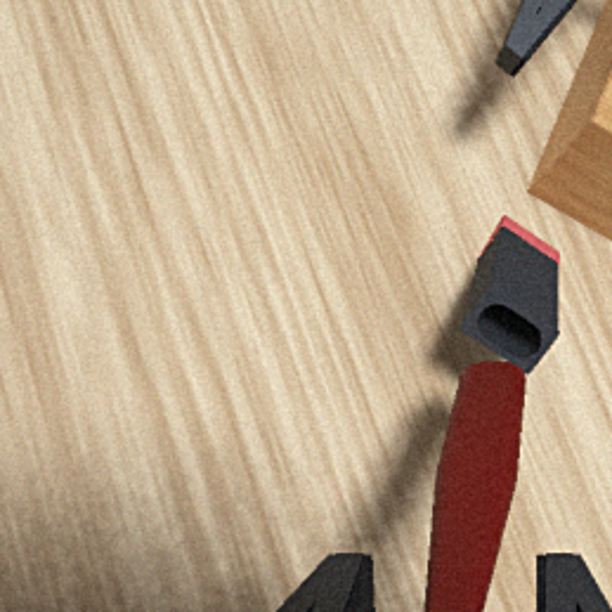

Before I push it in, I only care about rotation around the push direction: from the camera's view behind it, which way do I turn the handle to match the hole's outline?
Clockwise
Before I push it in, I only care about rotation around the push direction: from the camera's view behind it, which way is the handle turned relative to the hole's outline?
Counterclockwise
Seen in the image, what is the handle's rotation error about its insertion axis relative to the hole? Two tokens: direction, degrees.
anticlockwise 36
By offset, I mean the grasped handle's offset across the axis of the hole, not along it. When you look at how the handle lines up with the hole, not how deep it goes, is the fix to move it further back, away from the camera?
No
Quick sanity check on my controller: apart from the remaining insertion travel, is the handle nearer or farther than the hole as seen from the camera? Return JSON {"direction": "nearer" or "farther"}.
{"direction": "farther"}
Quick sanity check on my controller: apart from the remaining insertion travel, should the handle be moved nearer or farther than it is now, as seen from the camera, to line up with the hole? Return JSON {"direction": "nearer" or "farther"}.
{"direction": "nearer"}
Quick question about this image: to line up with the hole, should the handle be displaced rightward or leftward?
It should be displaced rightward.
